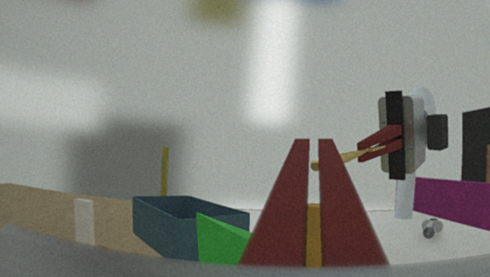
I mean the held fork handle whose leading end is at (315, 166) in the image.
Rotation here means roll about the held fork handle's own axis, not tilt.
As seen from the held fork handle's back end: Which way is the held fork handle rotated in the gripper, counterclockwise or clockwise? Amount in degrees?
6 deg clockwise
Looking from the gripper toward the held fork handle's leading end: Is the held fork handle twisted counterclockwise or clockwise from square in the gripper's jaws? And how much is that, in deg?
6 deg clockwise
